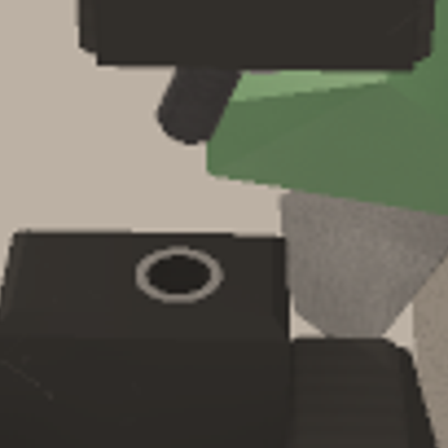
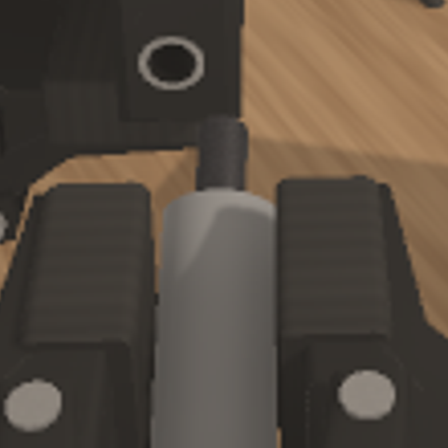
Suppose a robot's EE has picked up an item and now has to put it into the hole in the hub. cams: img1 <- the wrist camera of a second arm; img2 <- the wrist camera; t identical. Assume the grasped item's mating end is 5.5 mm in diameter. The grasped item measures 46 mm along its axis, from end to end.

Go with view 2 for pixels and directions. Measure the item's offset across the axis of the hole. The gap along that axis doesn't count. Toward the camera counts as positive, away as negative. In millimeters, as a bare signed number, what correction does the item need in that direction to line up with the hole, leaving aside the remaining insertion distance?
-0.6
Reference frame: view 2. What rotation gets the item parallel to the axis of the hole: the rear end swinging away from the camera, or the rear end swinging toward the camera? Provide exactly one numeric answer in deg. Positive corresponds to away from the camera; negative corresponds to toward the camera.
-21
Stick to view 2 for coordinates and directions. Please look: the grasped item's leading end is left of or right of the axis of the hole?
right
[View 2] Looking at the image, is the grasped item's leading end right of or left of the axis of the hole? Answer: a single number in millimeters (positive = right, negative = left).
6.2
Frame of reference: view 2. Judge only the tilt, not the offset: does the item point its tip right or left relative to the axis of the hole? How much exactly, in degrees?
left, 1 degree
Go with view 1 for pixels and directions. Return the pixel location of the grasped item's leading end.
(181, 130)
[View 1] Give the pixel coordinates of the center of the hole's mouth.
(178, 274)
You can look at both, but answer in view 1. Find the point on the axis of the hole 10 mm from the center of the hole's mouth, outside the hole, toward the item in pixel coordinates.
(179, 179)
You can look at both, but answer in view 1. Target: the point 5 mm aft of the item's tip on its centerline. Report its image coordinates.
(202, 86)
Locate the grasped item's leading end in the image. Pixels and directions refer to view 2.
(223, 123)
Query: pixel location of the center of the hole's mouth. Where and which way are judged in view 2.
(171, 63)
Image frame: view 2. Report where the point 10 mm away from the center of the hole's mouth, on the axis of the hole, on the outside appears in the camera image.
(167, 119)
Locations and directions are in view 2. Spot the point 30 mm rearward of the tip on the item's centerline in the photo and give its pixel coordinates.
(215, 397)
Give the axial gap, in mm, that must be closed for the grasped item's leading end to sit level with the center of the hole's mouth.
11.0 mm
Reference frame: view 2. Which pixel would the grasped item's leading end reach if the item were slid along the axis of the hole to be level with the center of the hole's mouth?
(225, 61)
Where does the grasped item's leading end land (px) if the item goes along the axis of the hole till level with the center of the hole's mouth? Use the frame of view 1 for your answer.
(180, 233)
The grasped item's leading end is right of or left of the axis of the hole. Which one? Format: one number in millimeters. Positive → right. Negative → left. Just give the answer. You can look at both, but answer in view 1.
0.1
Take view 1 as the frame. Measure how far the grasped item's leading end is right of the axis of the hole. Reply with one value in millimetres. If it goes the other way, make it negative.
0.1
